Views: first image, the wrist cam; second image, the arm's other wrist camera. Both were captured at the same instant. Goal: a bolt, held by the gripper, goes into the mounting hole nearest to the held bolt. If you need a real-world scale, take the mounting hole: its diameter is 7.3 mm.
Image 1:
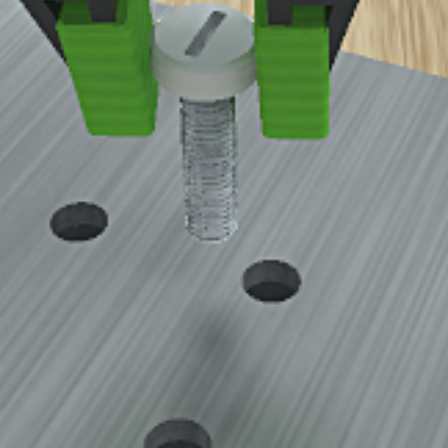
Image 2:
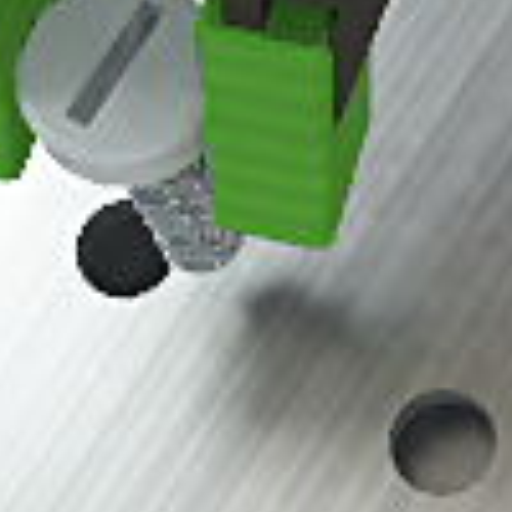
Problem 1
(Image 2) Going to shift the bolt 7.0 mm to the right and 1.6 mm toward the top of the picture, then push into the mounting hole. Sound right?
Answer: No. That move goes the wrong way. Swing the bolt's rear end 2° toward the bottom of the picture, pivoting on its tip. Move the bolt 7.0 mm to the left and 1.6 mm toward the top of the picture. Then guide it straight in.
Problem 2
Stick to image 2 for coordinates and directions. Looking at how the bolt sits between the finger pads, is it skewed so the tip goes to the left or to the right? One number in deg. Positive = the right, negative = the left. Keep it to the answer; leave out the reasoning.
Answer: 2
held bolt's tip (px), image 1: (211, 226)
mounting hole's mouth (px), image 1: (271, 280)
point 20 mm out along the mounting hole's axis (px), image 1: (274, 156)
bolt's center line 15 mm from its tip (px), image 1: (208, 131)
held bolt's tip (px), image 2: (201, 232)
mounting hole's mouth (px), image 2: (125, 248)
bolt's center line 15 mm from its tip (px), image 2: (160, 151)
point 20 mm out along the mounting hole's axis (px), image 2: (57, 159)
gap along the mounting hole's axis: 8.8 mm
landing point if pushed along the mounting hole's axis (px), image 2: (224, 268)
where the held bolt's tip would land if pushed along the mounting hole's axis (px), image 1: (212, 278)
